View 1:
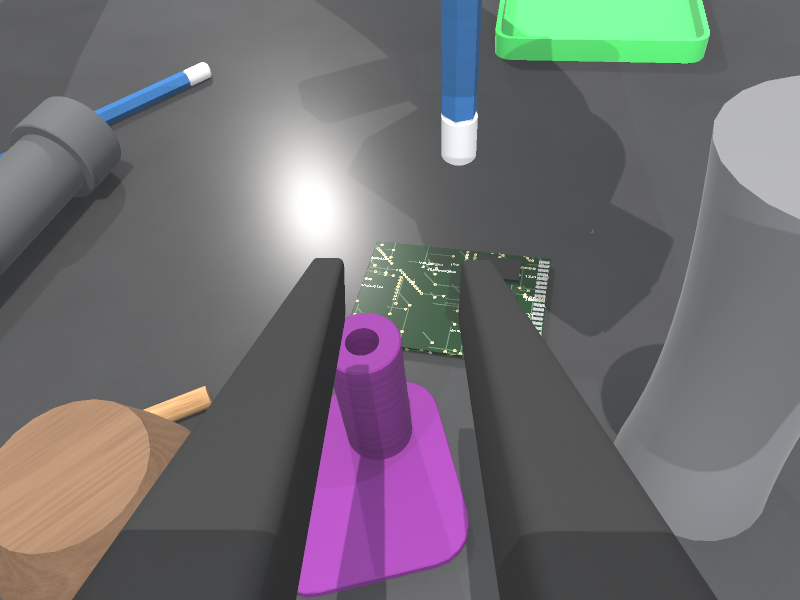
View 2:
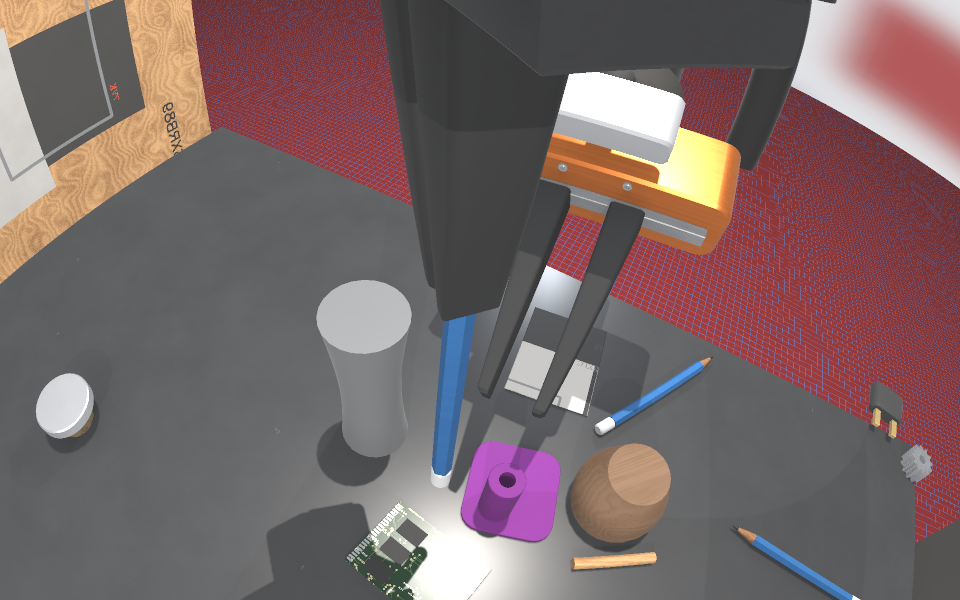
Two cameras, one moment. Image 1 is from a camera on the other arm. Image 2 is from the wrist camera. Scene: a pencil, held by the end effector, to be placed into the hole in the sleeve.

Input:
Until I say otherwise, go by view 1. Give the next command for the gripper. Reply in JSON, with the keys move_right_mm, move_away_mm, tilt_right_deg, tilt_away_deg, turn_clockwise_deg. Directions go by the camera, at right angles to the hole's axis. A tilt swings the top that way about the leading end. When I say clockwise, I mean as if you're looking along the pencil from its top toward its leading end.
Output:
{"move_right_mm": -27.2, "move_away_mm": -25.6, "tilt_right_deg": -1, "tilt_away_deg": 2, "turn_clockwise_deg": 0}
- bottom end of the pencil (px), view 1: (458, 157)
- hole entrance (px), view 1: (362, 341)
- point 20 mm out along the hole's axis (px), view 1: (351, 286)
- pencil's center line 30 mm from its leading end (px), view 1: (461, 36)
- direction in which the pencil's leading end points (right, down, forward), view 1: [0.04, 0.62, 0.78]
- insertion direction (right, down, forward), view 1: [0.07, 0.65, 0.76]
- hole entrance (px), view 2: (507, 479)
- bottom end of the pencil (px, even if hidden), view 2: (440, 480)
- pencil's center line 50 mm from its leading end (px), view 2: (447, 419)
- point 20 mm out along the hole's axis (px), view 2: (515, 464)
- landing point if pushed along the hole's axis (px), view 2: (436, 504)
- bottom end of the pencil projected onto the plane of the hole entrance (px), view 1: (460, 257)
